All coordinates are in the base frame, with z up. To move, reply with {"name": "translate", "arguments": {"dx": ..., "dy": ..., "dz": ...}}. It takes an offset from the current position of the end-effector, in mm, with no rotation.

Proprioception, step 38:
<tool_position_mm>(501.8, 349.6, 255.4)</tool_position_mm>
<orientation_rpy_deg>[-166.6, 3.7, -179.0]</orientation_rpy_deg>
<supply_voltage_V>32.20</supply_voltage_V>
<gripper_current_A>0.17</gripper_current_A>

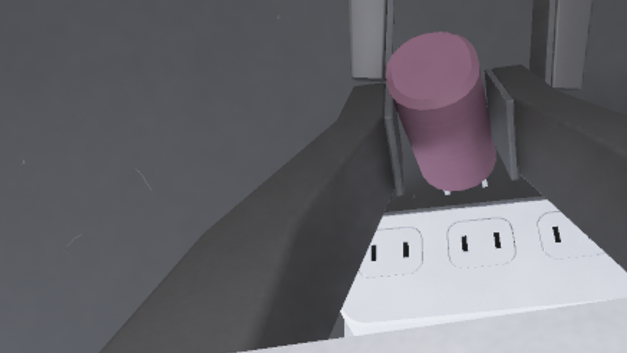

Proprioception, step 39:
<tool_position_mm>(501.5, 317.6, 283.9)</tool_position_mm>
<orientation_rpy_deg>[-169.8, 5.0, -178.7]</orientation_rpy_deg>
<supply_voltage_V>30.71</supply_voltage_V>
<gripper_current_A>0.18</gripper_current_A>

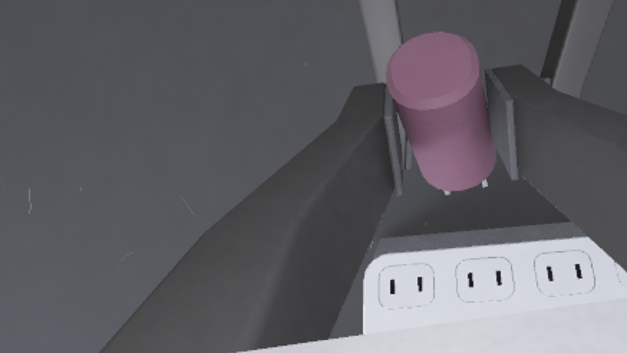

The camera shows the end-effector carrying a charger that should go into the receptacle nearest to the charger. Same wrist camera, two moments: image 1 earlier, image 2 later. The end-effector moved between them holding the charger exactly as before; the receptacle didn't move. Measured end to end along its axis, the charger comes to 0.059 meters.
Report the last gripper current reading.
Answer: 0.18 A

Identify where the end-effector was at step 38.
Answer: (501.8, 349.6, 255.4)

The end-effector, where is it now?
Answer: (501.5, 317.6, 283.9)

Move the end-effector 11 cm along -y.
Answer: {"name": "translate", "arguments": {"dx": 0.0, "dy": -110.0, "dz": 0.0}}
